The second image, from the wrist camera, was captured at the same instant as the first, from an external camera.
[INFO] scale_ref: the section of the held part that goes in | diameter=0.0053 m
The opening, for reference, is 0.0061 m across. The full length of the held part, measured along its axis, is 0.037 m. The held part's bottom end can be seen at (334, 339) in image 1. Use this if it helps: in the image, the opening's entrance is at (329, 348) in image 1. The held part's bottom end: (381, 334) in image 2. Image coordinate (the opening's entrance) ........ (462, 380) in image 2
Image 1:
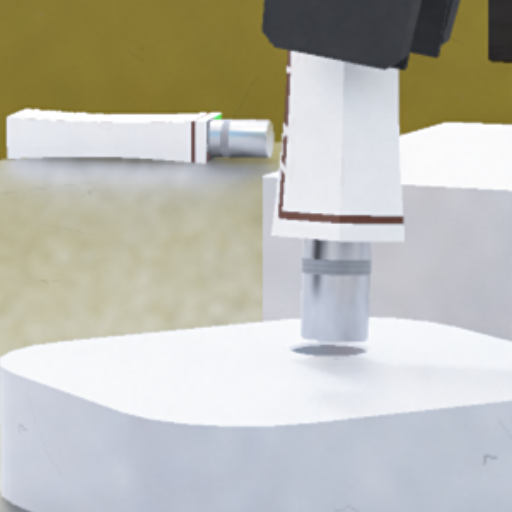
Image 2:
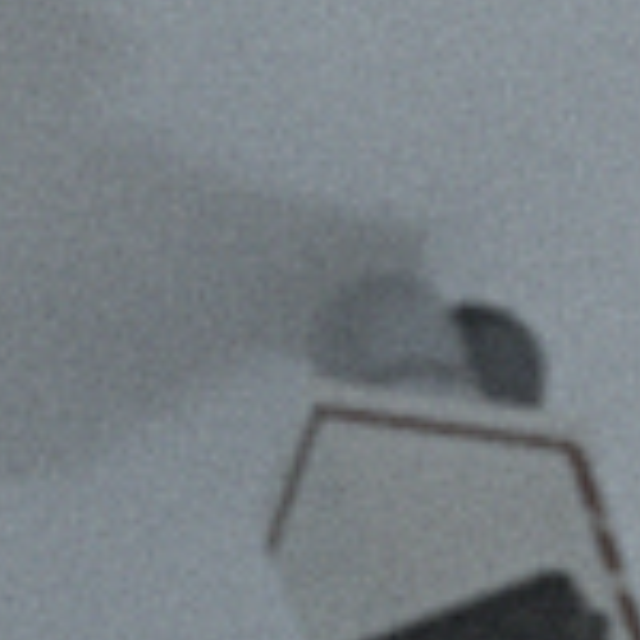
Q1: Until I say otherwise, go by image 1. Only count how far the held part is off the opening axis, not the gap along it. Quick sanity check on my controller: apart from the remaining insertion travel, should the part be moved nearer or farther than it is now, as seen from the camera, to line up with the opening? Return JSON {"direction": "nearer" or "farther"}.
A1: {"direction": "farther"}
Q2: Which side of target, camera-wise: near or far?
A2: Near.
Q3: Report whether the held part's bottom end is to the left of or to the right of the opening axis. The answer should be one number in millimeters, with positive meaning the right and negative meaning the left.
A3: 0.4
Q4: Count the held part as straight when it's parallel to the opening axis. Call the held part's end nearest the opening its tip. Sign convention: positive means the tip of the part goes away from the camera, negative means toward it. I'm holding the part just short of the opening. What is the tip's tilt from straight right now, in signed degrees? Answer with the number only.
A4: -7
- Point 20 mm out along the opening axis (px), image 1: (329, 102)
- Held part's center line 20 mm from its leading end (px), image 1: (341, 88)
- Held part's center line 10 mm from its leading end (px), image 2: (436, 506)
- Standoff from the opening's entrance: 1.5 mm
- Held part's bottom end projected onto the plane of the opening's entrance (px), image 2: (375, 314)
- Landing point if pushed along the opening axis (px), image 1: (334, 358)
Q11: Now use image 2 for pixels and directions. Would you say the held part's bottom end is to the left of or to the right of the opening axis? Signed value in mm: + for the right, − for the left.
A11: -2.3
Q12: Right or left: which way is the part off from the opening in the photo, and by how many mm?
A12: Left, 2.3 mm
